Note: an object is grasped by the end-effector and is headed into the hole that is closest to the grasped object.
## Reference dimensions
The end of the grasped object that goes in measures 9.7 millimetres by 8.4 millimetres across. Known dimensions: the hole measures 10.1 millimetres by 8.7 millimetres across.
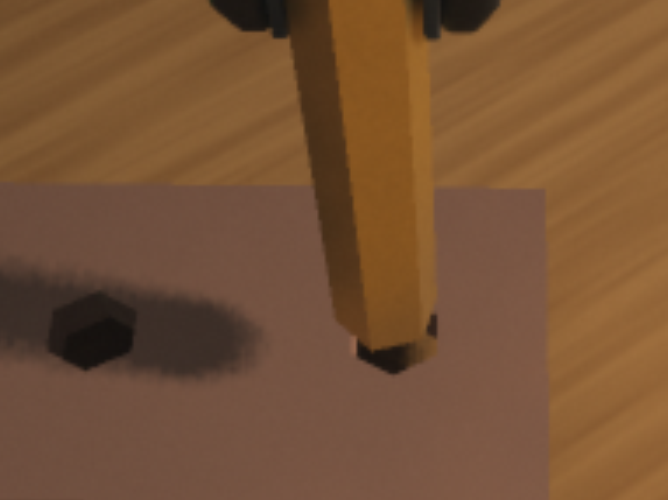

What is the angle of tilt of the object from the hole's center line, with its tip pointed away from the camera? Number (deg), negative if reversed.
0

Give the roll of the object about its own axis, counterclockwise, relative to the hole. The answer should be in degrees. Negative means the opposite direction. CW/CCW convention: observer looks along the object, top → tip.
-14

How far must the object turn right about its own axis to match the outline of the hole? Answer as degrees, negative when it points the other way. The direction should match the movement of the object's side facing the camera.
14

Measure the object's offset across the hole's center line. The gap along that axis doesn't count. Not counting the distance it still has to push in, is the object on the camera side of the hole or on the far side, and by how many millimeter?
On the camera side, 4.5 mm.

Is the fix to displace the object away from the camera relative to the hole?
Yes
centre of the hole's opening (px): (394, 334)
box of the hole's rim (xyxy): [351, 296, 437, 373]
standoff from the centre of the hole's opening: 9.1 mm
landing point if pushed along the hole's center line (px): (392, 371)
